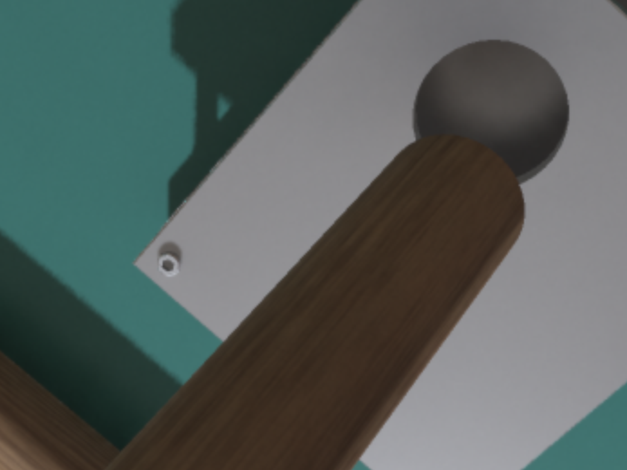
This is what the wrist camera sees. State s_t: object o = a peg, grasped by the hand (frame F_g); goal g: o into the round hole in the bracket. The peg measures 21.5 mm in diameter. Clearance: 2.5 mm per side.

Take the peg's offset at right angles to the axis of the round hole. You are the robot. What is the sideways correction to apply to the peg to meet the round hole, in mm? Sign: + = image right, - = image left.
+2.4 mm

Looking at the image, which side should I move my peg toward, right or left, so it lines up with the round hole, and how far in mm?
Right, 2.4 mm

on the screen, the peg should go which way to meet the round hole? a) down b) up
b

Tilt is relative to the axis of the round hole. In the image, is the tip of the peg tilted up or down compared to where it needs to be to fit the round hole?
up

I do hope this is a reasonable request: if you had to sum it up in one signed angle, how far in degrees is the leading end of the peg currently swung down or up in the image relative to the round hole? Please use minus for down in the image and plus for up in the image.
+11°

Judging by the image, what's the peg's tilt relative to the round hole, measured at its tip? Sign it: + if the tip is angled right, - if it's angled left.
15°

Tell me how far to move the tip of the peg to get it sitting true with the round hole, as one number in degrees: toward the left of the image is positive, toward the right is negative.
15°
